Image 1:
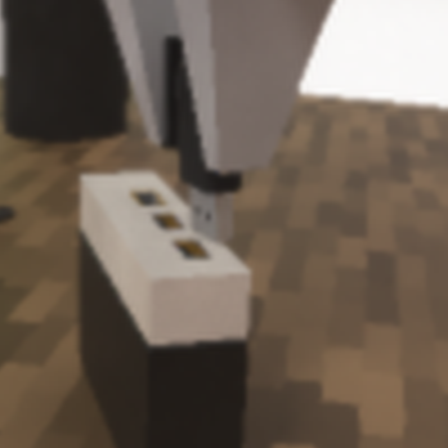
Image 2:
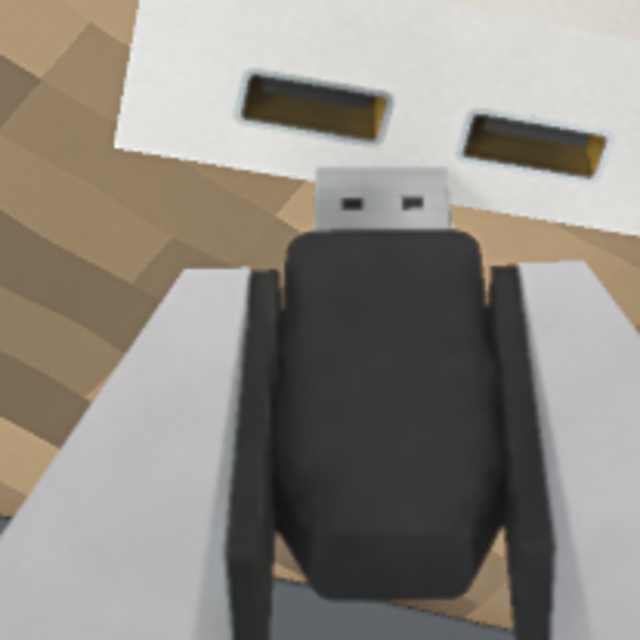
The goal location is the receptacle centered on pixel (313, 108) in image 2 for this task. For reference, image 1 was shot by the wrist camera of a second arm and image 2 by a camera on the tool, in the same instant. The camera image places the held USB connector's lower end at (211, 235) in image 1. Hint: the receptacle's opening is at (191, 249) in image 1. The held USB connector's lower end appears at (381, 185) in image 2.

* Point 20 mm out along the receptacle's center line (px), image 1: (193, 160)
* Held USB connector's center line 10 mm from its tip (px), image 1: (210, 193)
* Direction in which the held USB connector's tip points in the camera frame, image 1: [0.05, 0.89, 0.44]
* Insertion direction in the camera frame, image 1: [-0.01, 0.91, 0.42]
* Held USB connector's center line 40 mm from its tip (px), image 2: (391, 543)
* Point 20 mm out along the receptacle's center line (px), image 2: (306, 265)
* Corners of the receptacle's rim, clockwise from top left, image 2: (249, 72), (388, 97), (376, 142), (239, 118)
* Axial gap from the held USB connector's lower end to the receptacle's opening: 0.3 mm
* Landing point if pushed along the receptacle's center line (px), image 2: (381, 183)
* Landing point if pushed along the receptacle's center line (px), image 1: (211, 236)
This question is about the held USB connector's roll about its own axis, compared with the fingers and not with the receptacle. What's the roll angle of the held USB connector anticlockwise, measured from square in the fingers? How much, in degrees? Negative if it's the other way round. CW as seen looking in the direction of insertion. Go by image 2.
-1
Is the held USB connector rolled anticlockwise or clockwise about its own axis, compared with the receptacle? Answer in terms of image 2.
Anticlockwise
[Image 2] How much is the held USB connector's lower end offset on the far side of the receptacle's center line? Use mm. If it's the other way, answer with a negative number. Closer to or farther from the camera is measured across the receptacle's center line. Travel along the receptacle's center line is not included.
8.5
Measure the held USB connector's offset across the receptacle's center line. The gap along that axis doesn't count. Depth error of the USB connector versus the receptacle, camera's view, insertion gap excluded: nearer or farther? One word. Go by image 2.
farther
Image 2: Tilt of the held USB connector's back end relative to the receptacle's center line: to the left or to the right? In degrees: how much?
0°
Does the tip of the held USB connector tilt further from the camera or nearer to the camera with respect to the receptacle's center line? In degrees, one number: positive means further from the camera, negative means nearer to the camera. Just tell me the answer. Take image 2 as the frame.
4
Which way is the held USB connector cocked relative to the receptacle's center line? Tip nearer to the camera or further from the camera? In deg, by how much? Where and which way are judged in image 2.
Further, 4°
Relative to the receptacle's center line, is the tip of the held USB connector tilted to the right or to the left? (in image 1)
Right
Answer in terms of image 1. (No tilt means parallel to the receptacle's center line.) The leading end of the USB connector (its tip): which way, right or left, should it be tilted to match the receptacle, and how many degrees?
Left, 3°
